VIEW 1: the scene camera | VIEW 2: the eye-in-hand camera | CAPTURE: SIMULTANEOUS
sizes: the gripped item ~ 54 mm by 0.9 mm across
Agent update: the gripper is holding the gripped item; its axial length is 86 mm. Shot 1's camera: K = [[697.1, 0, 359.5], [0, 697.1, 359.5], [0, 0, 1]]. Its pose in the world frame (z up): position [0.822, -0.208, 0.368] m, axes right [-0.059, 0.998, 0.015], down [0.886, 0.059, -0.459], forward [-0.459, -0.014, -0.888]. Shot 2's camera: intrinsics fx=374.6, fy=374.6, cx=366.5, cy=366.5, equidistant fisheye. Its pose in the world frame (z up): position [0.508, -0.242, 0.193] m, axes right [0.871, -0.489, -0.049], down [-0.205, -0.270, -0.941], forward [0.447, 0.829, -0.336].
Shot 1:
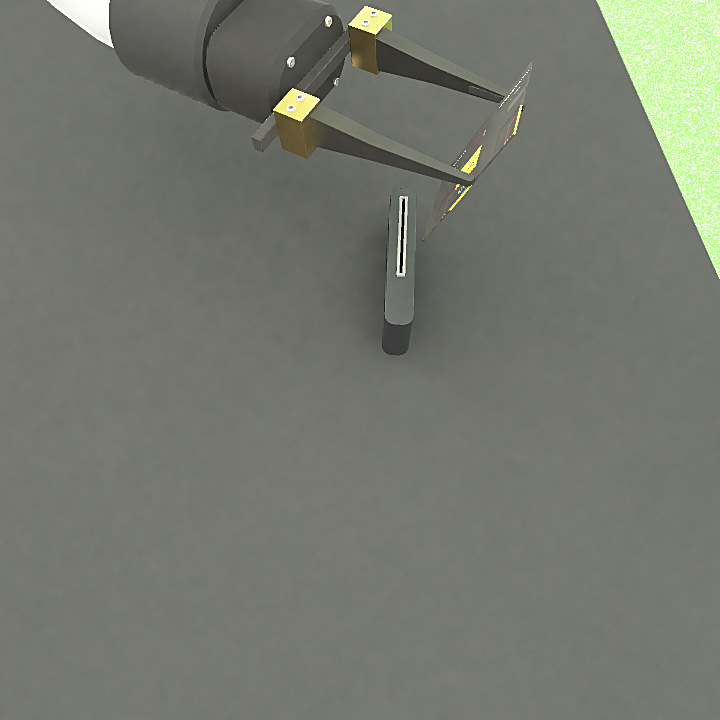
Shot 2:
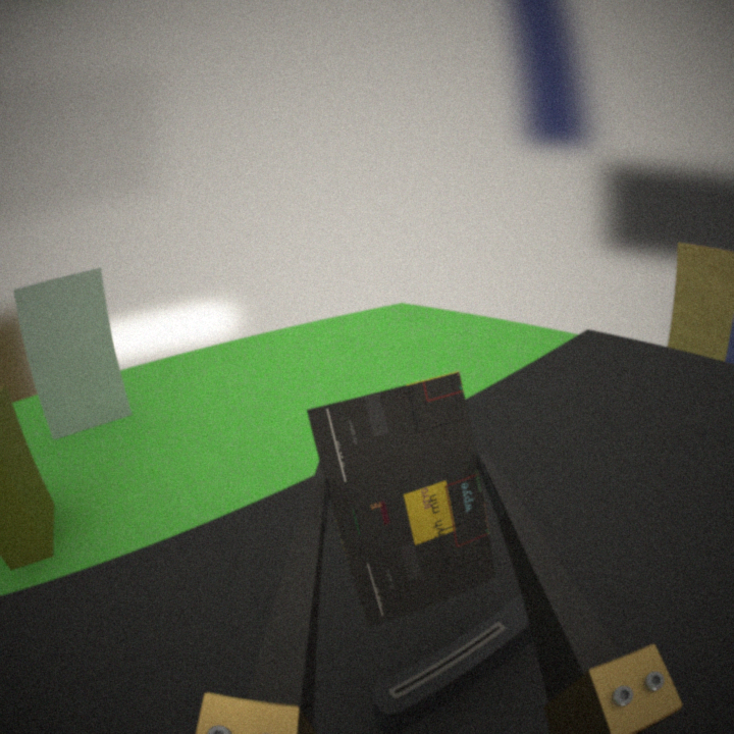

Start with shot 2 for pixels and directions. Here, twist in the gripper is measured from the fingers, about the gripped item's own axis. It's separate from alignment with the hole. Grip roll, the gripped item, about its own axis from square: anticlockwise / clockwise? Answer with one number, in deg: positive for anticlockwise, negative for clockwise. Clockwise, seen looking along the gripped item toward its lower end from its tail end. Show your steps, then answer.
Across its lower end, its midline runs from (371, 625) to (492, 579)
Square in the fingers, that would run from (370, 617) to (497, 585)
So it's rolled about 12° anticlockwise
Answer: 12
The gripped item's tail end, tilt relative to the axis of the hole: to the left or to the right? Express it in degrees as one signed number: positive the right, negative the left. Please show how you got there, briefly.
Lower end at (434, 603)
50 mm back along its center line: (410, 491)
If it were straight, that would be at (445, 512)
The difference has a component of 41.1 px to the left
At about 3.07 px/mm, that's 41.1 / 3.07 = 13.4 mm
Its tail end leans asin(13.4 / 50) = 16° that way, so its lower end points to the right
Answer: -16
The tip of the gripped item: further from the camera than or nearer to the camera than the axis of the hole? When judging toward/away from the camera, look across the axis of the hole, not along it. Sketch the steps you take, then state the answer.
Shot 2: lower end at (434, 603), hole at (451, 659)
Shot 1: lower end at (433, 207), hole at (402, 234)
Let g be the gap along the axis, d the offset away from shot 2's camera, and s the offset to the right in shot 2
s ≈ -11.1 mm
In shot 2 it looks 20.9 mm out along the axis: 0.44 g + 0.89 d + 0.07 s = 20.9
In shot 1 it looks 16.7 mm out along the axis: 0.61 g - 0.54 d - 0.58 s = 16.7
Solving: g = 26.7 mm, d = 11.2 mm
Answer: Further
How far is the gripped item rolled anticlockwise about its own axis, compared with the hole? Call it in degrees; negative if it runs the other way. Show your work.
Across its lower end, its midline runs from (371, 625) to (492, 579)
Matched to the hole, that would run from (377, 634) to (483, 573)
So it's rolled about 14° clockwise
Answer: -14
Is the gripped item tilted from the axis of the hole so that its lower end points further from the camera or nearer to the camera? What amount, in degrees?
Nearer, 16°
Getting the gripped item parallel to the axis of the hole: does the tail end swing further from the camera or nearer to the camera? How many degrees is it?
Nearer, 16°
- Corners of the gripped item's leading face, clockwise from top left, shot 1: (443, 175), (444, 176), (424, 240), (422, 239)
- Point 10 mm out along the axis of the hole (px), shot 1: (403, 223)
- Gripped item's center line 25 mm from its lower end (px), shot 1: (456, 179)
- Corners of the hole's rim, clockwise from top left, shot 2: (395, 690), (497, 626), (499, 628), (397, 693)
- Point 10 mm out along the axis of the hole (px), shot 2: (454, 649)
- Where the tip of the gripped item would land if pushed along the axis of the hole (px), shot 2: (430, 635)
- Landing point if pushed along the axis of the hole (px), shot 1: (429, 236)
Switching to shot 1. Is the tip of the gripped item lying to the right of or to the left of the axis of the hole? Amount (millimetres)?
Right, 15.7 mm
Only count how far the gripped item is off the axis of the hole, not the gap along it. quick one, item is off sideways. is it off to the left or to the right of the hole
to the right
